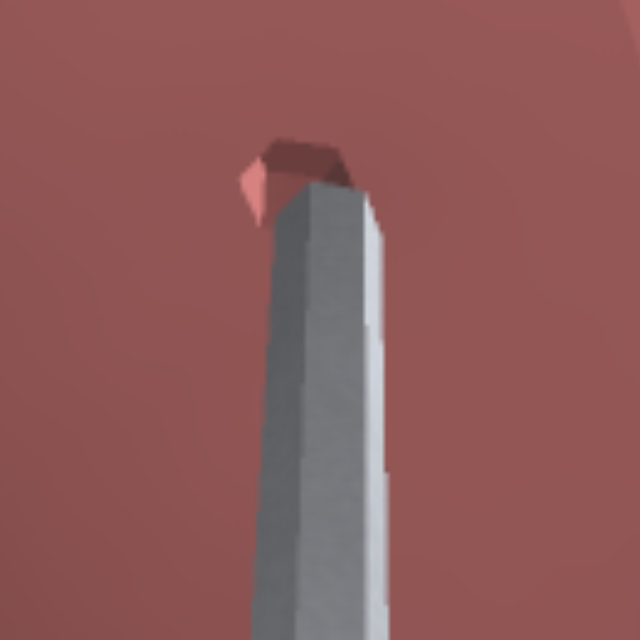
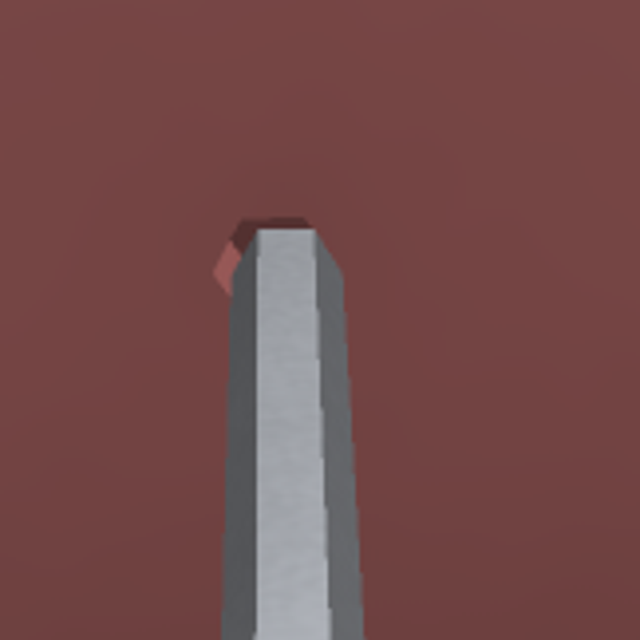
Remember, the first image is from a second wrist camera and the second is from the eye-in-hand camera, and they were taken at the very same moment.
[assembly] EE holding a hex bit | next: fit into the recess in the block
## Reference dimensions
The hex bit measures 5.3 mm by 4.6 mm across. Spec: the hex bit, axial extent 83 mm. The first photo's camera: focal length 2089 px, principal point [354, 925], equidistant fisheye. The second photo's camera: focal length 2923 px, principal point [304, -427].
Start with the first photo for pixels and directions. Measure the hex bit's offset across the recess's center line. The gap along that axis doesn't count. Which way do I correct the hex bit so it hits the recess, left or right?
left
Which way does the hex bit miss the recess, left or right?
right
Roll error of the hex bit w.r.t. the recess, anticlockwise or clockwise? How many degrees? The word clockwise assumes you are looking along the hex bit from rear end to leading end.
Clockwise, 2.7 degrees
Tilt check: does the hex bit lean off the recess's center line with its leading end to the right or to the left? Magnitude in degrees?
0.0 degrees
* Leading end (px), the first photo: [328, 222]
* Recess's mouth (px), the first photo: [298, 188]
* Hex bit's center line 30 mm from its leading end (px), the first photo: [320, 607]
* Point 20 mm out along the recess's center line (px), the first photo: [288, 408]
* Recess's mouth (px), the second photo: [275, 268]
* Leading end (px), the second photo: [286, 271]
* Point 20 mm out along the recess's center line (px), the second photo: [276, 471]
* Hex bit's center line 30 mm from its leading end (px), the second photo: [292, 612]
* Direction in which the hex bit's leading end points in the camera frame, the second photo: [-0.01, -0.20, 0.98]
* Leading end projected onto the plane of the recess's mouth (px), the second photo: [286, 241]
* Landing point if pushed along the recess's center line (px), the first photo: [328, 189]
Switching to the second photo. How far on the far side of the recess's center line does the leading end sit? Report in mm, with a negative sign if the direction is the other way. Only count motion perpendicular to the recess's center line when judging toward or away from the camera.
-1.4
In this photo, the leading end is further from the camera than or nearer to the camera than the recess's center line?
Nearer
